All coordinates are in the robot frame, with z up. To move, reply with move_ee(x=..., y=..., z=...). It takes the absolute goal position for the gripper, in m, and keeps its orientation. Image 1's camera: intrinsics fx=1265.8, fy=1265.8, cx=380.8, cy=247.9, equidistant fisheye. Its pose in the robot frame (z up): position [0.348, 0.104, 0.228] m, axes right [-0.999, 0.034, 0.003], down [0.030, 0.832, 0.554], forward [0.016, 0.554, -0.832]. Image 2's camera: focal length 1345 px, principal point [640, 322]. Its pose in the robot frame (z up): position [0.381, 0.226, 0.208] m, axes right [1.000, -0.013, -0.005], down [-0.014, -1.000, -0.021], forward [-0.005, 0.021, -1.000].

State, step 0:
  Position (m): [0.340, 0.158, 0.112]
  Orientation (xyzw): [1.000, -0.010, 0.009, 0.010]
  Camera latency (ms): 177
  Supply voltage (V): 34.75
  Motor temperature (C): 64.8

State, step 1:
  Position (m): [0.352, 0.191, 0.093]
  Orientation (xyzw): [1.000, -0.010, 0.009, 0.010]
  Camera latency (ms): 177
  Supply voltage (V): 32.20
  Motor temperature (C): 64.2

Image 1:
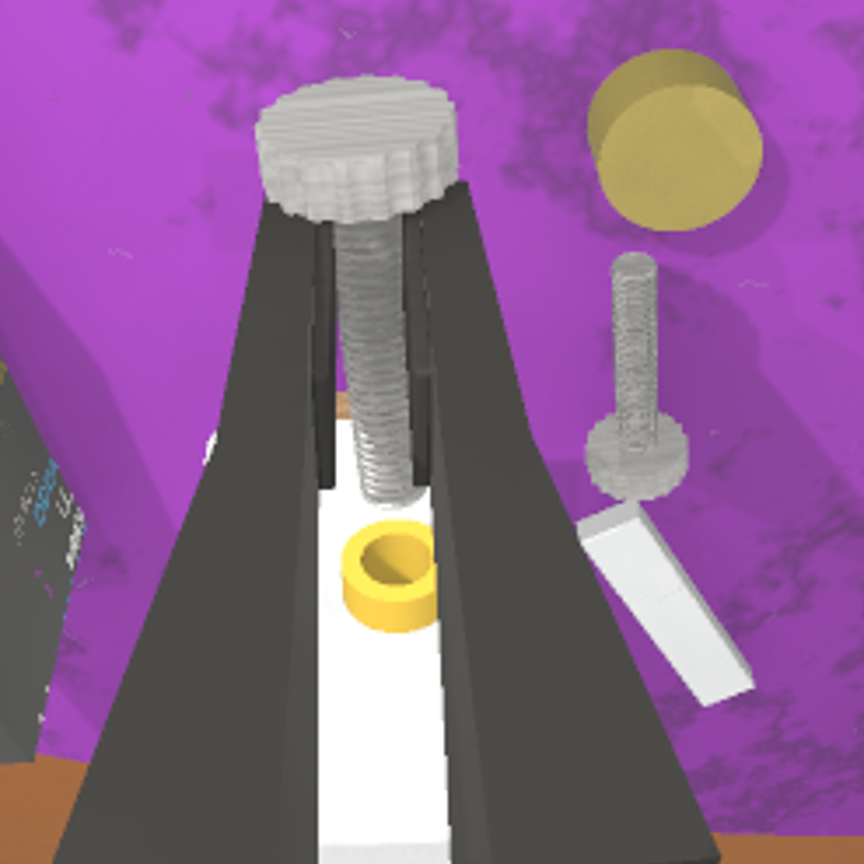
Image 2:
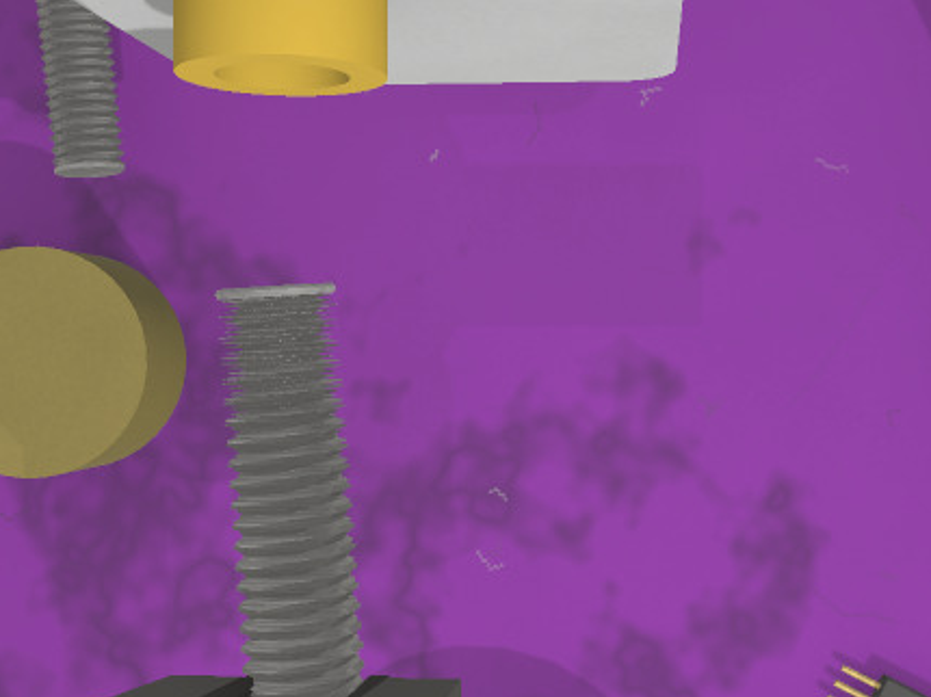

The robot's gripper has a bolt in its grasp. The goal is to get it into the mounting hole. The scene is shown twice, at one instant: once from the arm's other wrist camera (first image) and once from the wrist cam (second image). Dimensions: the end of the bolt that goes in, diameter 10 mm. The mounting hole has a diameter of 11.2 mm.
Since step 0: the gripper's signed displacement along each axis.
[0.012, 0.033, -0.019]
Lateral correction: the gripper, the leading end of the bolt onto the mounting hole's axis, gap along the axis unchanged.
move_ee(x=0.352, y=0.191, z=0.091)
